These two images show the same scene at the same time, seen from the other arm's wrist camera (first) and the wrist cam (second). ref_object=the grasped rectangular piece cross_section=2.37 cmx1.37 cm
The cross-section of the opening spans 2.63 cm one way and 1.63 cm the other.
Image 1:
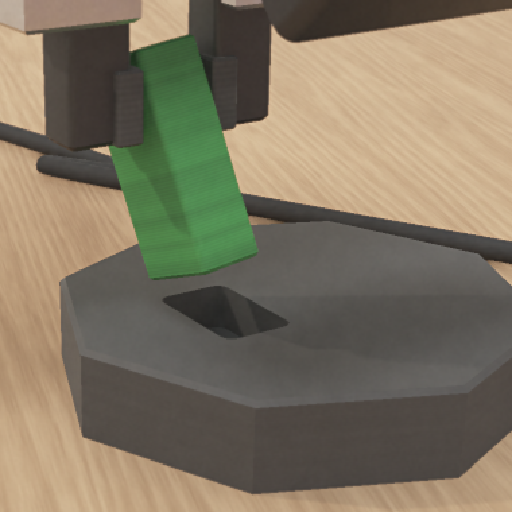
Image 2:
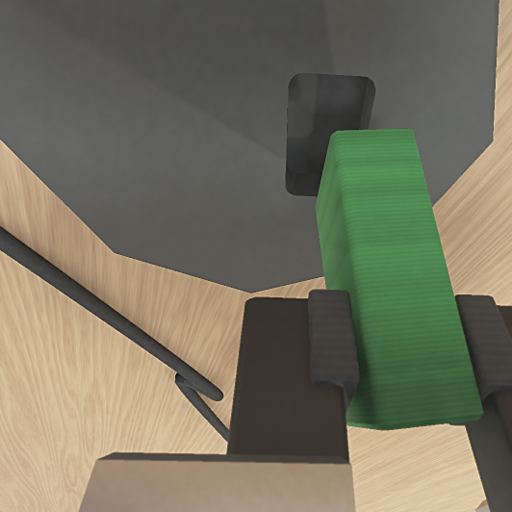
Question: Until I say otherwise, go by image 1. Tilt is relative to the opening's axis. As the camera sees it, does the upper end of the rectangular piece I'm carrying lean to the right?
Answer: No

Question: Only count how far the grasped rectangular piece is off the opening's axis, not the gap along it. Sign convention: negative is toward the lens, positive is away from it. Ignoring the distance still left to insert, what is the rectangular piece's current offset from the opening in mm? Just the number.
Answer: -3.1

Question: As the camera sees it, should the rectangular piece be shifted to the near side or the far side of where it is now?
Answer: the far side

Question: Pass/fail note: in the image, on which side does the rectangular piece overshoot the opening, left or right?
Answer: Left

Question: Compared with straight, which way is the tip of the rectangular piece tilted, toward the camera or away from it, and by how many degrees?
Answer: Toward the camera, 14°
